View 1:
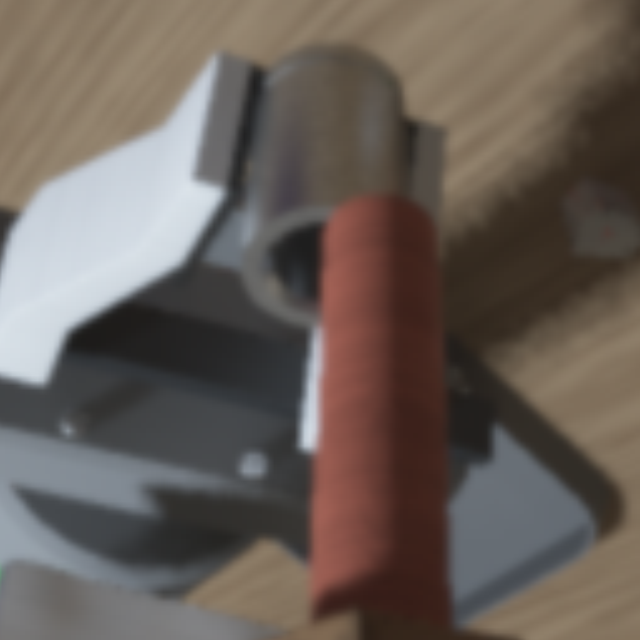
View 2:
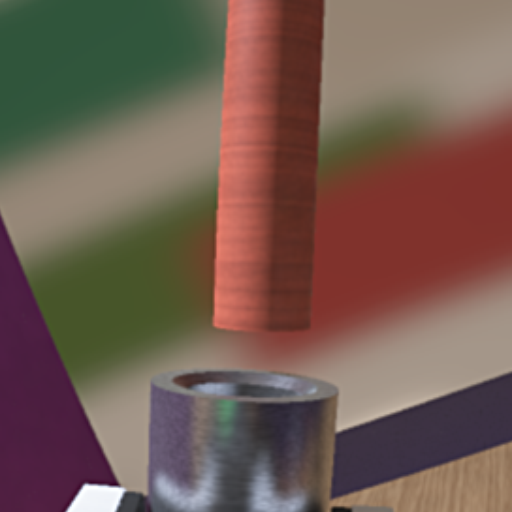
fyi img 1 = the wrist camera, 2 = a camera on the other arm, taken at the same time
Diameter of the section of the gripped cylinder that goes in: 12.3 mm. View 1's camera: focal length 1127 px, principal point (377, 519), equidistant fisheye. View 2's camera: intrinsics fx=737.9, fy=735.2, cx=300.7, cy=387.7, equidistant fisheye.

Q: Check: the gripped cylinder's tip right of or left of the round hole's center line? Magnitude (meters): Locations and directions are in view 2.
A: 0.0016 m right
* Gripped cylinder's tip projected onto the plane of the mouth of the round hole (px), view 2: (259, 367)
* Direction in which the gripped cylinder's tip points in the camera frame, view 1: [0.00, -0.85, 0.53]
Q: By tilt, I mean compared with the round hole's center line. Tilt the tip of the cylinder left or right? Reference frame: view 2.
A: Left
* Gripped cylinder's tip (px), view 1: (381, 235)
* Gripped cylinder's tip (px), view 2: (262, 326)
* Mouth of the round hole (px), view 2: (244, 383)
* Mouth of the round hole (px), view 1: (328, 270)
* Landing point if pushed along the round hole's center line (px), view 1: (380, 202)
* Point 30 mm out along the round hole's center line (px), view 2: (262, 114)
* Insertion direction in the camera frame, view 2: [-0.07, 0.98, 0.17]
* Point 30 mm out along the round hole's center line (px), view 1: (327, 477)
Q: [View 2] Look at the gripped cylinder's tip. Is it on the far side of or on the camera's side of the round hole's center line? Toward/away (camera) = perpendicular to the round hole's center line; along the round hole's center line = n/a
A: Far side
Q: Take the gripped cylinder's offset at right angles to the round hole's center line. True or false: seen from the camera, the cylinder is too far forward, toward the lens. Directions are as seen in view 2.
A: False
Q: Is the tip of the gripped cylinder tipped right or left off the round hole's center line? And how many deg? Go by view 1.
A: 2° right
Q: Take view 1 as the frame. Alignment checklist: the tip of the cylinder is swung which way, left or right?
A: right
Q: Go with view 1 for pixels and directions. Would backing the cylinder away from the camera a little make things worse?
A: No
